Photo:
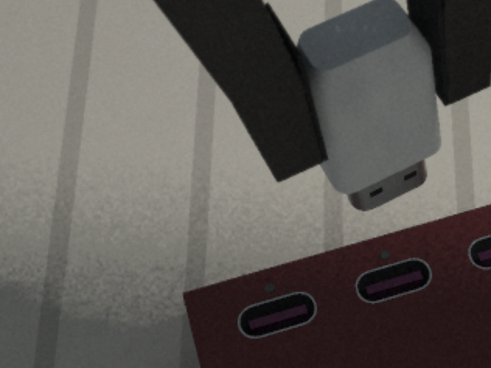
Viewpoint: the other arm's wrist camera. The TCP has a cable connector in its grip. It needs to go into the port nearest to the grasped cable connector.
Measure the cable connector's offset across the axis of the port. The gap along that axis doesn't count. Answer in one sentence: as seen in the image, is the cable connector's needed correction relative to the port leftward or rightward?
Its needed correction is leftward.
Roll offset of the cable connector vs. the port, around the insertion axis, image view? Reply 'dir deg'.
ccw 11
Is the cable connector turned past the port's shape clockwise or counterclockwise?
counterclockwise
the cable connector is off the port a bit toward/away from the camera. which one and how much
toward, 2.2 mm
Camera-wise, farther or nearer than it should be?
Nearer
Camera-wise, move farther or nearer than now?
Farther
